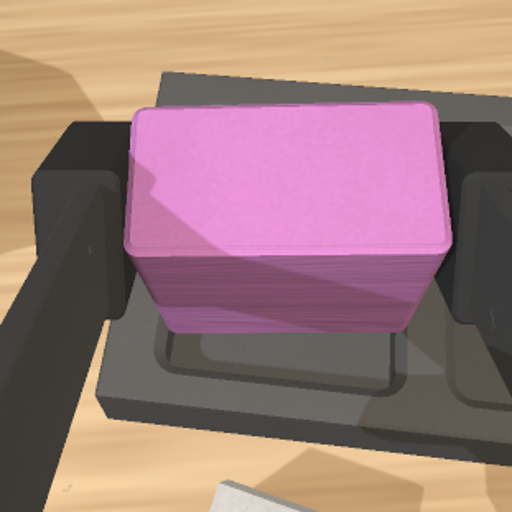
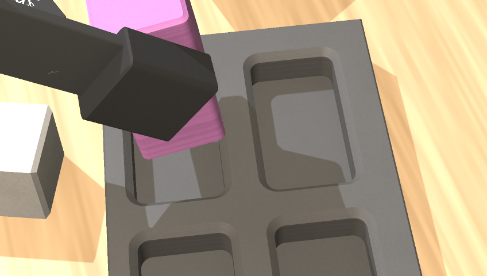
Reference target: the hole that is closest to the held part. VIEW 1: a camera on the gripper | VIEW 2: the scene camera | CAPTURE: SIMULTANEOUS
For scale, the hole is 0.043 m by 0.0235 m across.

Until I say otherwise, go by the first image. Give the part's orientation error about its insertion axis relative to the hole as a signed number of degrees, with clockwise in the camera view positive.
-6.0°
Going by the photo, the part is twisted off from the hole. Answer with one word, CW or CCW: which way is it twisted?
CCW
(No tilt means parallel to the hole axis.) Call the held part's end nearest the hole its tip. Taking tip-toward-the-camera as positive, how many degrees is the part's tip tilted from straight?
-8.1 degrees
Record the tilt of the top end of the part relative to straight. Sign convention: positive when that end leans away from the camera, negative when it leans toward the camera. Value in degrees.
-8.1°
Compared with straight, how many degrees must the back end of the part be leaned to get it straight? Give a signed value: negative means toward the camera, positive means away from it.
+8.1°
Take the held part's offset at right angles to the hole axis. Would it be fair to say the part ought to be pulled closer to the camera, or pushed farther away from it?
pulled
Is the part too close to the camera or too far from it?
Too far
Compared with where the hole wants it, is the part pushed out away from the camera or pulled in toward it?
Pushed out
